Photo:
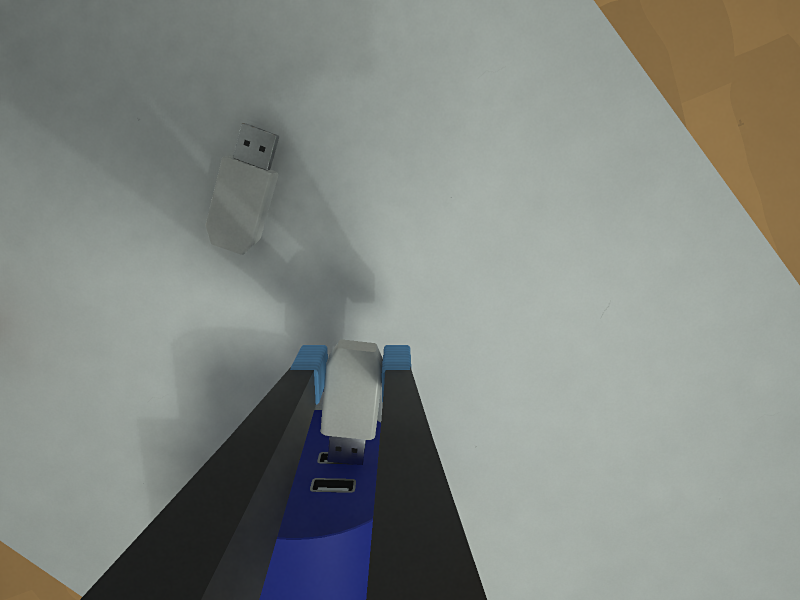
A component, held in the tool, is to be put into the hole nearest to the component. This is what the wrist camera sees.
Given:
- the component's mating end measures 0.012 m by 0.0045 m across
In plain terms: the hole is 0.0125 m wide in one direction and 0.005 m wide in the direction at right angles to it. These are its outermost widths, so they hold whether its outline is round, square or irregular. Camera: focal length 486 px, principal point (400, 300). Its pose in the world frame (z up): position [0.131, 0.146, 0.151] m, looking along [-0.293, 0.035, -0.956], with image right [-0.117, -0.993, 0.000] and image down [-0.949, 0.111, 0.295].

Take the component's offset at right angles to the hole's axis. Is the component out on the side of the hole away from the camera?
No
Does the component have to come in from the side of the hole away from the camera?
No
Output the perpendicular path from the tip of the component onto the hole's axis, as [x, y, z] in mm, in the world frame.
[0.4, 2.6, -1.8]
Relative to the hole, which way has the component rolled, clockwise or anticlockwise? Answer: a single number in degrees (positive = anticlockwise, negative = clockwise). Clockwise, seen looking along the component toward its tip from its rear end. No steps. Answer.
0
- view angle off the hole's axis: 55°
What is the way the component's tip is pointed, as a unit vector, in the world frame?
[-0.97, 0.24, -0.03]
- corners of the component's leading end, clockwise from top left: (329, 453), (363, 457), (362, 465), (327, 462)
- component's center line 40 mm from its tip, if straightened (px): (345, 350)
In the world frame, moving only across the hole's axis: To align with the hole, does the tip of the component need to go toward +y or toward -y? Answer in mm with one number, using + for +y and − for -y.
3
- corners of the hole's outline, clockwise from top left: (321, 453), (357, 454), (356, 463), (319, 462)
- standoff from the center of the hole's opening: 1 mm
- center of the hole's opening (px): (338, 458)
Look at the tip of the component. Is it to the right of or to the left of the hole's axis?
right
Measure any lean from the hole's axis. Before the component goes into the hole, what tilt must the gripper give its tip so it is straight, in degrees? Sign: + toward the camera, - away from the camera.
+3°
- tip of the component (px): (345, 459)
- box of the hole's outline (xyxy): [319, 453, 357, 463]
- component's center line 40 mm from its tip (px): (356, 353)
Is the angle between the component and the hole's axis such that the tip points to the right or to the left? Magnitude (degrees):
left, 5°
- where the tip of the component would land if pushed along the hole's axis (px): (345, 461)
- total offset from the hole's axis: 3 mm
